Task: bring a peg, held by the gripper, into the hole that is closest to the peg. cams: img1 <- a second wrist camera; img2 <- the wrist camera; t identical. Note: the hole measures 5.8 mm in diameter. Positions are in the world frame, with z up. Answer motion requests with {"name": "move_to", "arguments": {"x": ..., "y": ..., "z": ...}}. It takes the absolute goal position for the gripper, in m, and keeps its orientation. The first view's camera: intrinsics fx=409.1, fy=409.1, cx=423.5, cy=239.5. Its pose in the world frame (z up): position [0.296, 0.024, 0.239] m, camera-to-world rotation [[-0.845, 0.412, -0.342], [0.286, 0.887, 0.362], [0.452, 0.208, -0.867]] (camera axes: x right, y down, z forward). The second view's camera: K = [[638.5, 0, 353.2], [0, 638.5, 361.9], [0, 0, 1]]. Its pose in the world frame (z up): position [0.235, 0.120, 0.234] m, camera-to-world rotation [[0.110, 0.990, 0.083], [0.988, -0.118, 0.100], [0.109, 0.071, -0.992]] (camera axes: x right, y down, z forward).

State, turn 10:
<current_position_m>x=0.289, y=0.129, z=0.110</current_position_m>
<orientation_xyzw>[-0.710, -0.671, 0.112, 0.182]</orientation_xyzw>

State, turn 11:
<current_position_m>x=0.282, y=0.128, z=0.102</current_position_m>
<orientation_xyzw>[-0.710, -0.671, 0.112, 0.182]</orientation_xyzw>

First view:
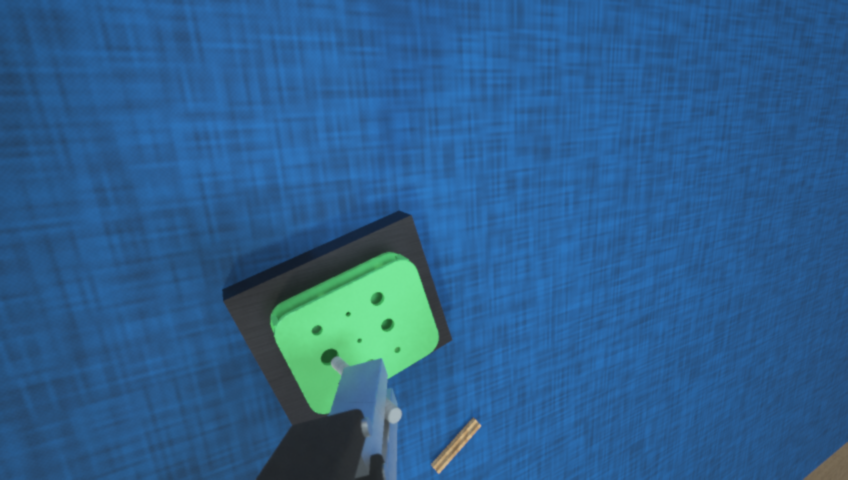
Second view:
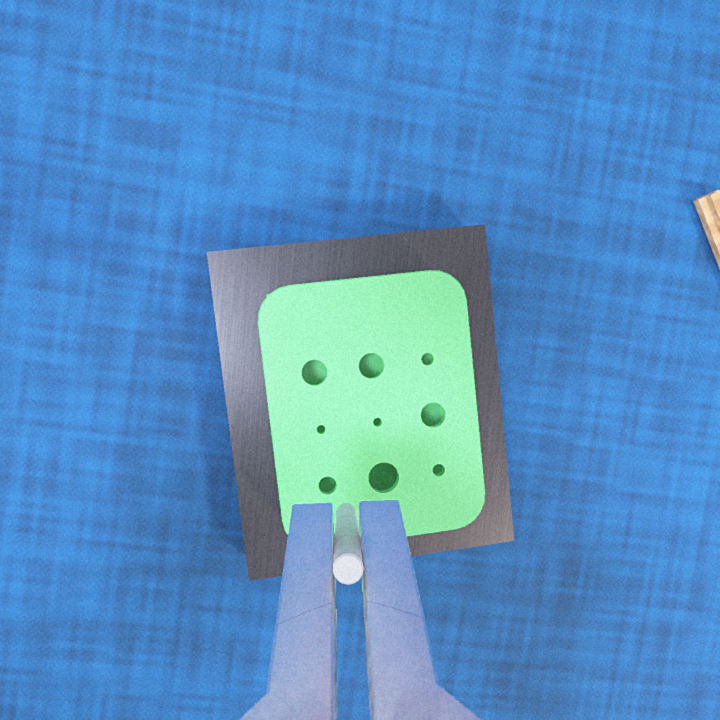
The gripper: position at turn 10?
x=0.289, y=0.129, z=0.110
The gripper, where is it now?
x=0.282, y=0.128, z=0.102
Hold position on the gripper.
{"name": "move_to", "arguments": {"x": 0.282, "y": 0.128, "z": 0.102}}
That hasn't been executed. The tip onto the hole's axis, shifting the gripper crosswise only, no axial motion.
{"name": "move_to", "arguments": {"x": 0.283, "y": 0.125, "z": 0.102}}
